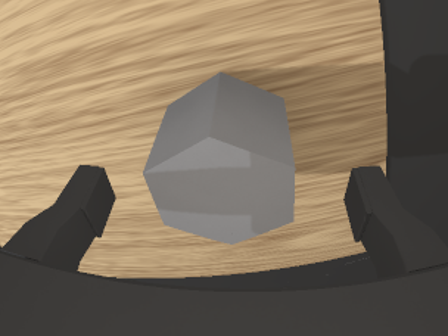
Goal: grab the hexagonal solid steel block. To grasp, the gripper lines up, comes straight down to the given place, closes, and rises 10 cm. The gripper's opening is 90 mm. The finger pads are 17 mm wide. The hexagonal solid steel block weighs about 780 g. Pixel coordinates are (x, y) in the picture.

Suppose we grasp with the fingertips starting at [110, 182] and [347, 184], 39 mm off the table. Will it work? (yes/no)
yes
